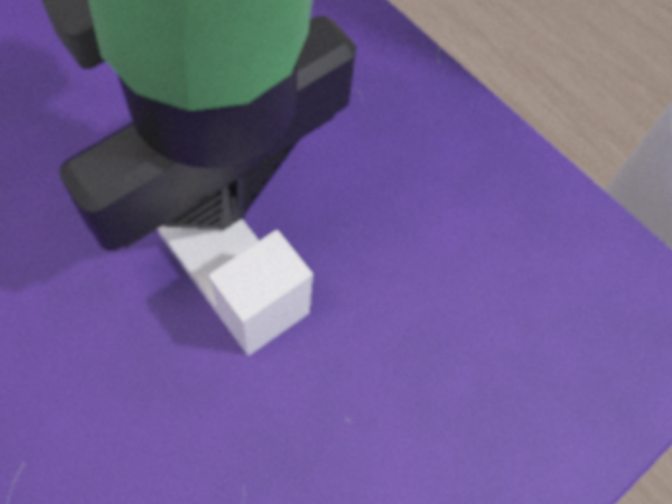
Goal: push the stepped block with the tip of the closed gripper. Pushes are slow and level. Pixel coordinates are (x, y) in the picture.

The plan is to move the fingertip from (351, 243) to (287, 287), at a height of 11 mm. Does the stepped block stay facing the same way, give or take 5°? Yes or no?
No

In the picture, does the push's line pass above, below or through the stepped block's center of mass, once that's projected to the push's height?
Below it

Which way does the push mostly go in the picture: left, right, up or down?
left
